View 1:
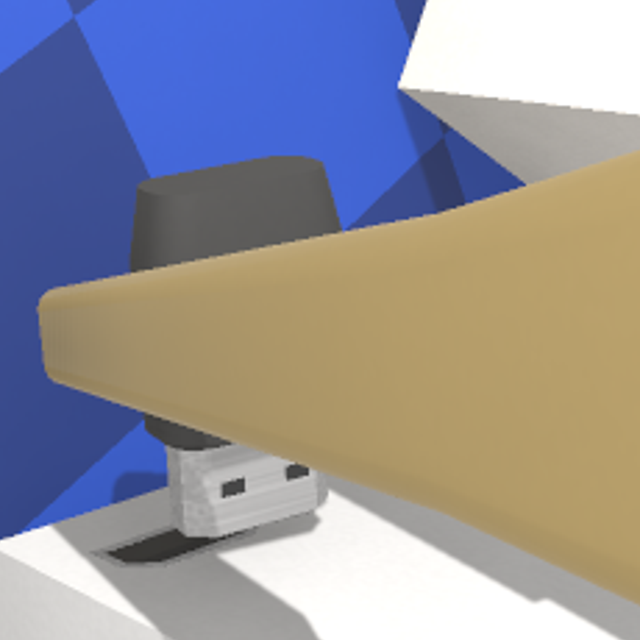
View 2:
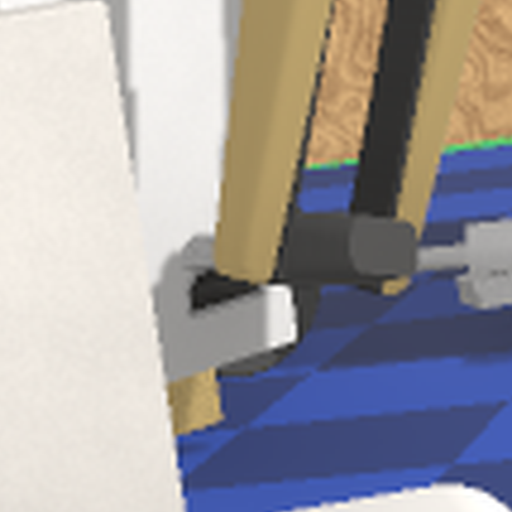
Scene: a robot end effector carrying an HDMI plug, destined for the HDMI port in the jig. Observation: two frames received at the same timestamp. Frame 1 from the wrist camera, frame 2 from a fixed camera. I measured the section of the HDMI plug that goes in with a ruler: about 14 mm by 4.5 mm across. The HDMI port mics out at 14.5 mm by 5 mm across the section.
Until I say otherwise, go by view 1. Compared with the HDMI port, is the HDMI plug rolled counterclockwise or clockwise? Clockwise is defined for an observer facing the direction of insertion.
Clockwise
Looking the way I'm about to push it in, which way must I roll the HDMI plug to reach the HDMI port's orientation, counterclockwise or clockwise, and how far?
Counterclockwise, 15°.
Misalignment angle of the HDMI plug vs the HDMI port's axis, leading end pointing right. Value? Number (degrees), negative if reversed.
3
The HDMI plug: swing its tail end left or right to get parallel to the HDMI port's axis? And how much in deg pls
Right, 3°
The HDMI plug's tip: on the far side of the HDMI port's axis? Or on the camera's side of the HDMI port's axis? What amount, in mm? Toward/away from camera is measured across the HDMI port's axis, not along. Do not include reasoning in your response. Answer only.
Camera's side, 1 mm
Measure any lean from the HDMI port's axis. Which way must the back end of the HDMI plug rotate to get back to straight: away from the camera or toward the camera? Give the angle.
Away from the camera, 2°
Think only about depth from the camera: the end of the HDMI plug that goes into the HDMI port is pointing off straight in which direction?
Away from the camera
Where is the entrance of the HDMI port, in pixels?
(185, 539)
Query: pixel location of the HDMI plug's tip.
(255, 516)
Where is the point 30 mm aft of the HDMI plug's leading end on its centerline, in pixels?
(231, 175)
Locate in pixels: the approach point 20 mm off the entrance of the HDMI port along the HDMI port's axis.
(180, 318)
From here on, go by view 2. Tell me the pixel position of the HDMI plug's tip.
(213, 254)
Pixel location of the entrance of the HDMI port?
(223, 284)
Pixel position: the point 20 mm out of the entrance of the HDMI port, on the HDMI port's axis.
(329, 281)
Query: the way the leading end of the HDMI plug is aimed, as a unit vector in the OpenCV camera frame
[-0.79, 0.07, 0.61]
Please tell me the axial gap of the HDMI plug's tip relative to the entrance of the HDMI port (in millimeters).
3 mm
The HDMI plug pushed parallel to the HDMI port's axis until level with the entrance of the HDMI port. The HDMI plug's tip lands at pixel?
(200, 254)
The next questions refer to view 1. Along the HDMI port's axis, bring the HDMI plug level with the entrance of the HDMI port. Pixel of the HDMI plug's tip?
(255, 543)
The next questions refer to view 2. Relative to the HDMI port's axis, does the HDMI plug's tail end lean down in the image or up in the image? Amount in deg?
0°
